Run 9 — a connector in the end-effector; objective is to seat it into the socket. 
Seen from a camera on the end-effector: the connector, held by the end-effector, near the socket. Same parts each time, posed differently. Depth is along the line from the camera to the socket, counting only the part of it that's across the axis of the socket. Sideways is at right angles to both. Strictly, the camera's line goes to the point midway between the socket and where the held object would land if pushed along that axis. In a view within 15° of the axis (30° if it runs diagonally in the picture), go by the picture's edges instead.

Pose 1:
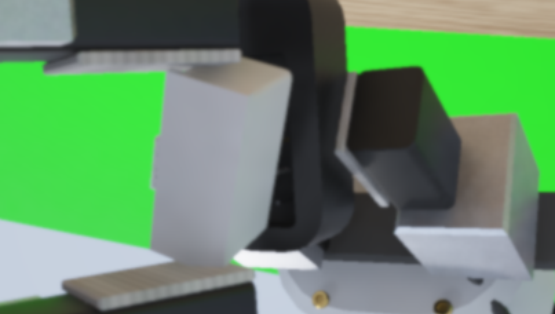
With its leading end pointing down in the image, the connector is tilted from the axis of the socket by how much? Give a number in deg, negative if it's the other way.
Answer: -15
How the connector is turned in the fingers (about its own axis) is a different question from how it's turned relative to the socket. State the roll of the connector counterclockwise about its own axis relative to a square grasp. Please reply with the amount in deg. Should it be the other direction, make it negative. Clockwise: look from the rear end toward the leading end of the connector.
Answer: -20
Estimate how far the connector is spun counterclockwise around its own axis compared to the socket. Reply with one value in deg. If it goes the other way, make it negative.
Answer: -20
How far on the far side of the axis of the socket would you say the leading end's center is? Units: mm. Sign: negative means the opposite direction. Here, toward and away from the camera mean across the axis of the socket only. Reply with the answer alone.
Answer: 0
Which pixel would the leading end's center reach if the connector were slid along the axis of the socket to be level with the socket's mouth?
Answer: (256, 142)

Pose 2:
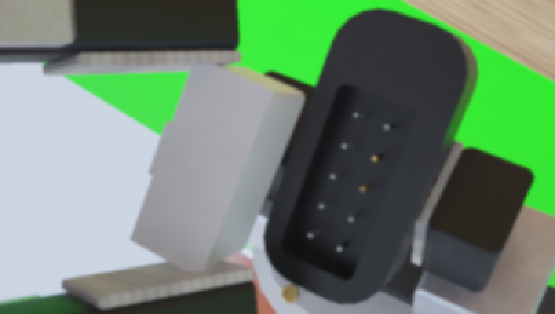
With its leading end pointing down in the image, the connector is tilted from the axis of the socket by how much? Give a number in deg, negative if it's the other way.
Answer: 0
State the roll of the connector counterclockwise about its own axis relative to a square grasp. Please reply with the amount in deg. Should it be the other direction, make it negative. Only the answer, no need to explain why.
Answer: -27
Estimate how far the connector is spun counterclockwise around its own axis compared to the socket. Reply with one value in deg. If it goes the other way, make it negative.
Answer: -2
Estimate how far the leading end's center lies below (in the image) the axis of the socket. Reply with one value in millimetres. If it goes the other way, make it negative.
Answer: -9
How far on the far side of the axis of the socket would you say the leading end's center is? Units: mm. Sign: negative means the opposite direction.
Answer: 18
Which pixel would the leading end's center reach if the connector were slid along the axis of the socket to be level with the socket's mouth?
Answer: (241, 160)

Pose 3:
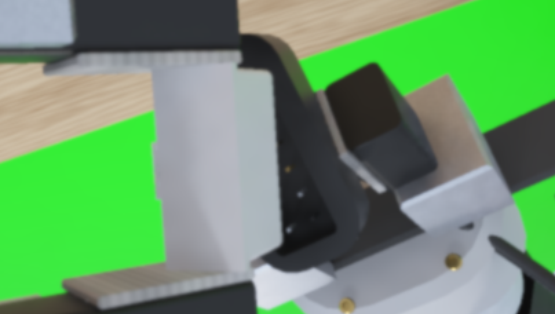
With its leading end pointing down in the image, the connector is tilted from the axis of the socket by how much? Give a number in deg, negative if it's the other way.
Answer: 7
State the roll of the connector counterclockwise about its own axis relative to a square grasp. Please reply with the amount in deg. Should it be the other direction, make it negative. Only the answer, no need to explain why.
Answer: 0
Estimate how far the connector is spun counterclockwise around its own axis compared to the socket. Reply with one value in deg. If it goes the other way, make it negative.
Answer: -23
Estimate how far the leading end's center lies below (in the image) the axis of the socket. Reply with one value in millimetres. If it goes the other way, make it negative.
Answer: -6
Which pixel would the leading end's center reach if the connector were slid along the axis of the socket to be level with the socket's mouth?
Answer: (268, 146)

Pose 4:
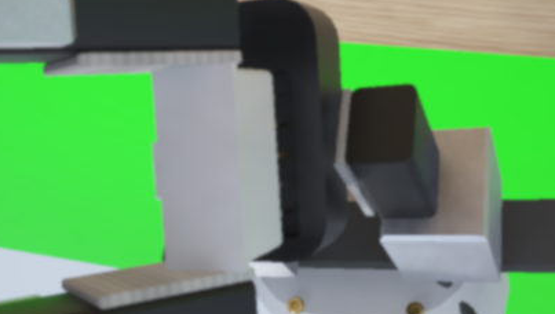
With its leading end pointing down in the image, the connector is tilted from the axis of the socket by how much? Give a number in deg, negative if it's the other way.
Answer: 0
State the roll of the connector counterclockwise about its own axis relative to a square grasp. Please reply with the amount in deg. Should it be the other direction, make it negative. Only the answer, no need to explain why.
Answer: 0
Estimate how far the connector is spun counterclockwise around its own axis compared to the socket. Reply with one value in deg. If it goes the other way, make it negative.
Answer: 0
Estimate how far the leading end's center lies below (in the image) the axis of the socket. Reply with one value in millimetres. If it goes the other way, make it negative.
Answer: 0
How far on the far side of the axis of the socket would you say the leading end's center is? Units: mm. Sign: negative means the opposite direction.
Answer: 0
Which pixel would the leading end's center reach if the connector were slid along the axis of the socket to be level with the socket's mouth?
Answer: (260, 156)

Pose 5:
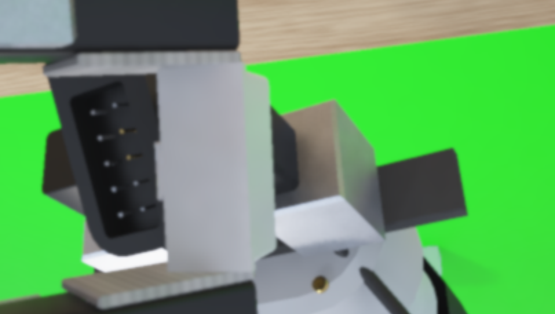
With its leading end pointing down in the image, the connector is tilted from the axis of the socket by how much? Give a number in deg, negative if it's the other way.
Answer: 3
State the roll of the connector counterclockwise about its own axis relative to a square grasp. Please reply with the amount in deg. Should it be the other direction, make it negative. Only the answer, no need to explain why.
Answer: 0
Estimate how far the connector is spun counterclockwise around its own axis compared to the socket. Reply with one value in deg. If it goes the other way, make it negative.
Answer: -12
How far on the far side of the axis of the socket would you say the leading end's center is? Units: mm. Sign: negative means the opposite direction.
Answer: -34
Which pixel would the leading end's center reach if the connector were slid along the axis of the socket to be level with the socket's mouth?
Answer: (259, 159)

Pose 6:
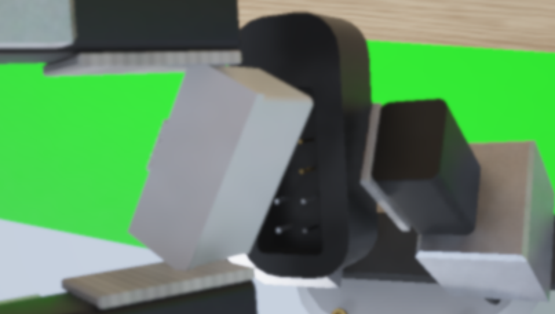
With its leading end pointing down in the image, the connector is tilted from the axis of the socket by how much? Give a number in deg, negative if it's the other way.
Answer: 3
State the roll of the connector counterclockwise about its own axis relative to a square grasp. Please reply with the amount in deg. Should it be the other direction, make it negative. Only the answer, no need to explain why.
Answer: -29
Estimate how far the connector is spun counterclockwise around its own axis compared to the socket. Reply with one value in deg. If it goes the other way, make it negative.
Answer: -29
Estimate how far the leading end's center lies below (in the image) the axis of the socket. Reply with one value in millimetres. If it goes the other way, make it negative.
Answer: -3
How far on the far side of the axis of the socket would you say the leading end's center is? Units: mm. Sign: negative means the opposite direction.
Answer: 1
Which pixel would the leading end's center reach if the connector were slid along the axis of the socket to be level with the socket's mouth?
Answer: (278, 158)

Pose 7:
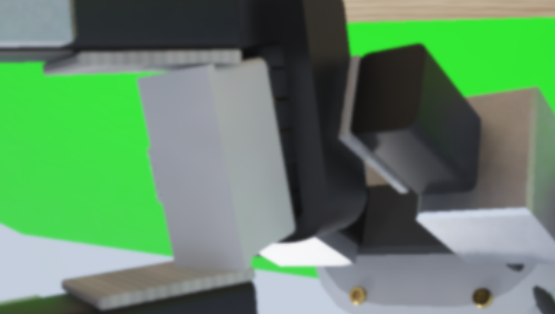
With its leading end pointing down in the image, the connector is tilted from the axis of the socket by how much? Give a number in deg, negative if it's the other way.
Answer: -7
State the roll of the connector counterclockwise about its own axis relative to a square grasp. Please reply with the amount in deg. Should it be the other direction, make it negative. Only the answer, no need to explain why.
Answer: 3
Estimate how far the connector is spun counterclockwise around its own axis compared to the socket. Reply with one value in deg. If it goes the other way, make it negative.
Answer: -1
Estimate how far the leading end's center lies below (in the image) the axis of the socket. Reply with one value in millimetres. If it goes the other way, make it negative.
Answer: 3
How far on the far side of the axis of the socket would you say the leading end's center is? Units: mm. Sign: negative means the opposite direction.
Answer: 1
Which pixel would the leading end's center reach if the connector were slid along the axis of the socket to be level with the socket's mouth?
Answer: (259, 148)

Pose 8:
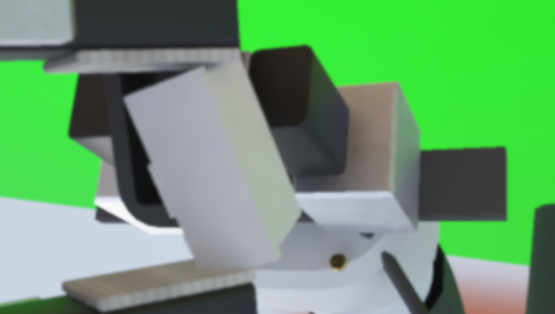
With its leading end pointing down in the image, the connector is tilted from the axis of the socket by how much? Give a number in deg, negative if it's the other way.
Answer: -8
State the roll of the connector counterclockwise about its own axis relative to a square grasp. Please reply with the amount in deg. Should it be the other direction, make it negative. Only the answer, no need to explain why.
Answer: 15
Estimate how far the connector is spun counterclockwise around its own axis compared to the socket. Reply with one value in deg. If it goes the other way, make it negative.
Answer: 14
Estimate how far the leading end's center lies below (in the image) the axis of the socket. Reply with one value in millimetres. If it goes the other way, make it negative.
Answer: 9
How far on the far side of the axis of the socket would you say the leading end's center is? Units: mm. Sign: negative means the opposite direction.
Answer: -16
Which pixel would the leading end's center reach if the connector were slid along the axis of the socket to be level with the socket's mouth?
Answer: (244, 144)
